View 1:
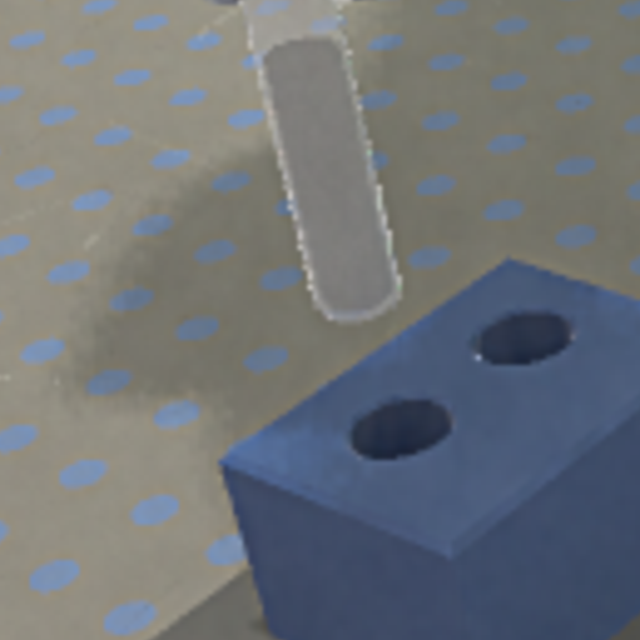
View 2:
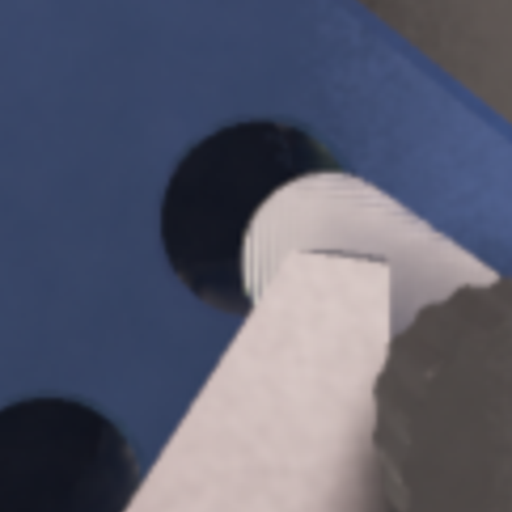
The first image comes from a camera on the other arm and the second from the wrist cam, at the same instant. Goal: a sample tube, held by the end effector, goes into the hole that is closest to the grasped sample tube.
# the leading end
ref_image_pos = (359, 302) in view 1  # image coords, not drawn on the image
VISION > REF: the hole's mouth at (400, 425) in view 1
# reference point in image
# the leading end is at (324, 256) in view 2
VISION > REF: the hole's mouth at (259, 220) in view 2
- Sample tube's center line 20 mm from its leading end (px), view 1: (320, 135)
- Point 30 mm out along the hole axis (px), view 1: (341, 188)
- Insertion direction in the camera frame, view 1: [0.08, 0.84, 0.53]
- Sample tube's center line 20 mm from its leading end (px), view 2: (392, 319)
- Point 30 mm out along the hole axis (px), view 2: (352, 297)
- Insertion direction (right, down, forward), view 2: [-0.20, 0.01, 0.98]
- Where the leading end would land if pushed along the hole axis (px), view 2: (276, 218)
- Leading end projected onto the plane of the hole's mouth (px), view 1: (390, 427)
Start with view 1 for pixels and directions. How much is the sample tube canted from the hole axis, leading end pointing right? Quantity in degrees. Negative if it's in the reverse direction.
-1
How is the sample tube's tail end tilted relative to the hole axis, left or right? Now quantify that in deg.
1° right
